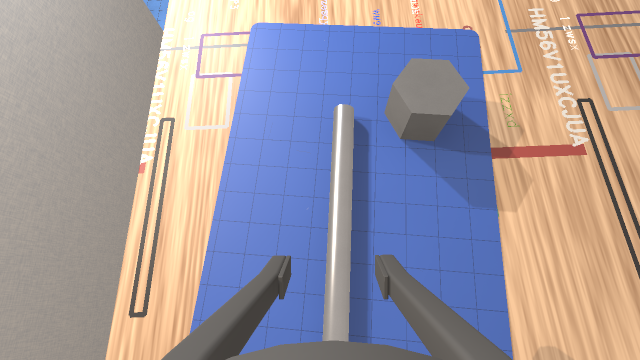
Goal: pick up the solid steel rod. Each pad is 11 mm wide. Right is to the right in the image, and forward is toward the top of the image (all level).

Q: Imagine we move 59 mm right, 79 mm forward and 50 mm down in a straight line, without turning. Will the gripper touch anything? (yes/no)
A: no
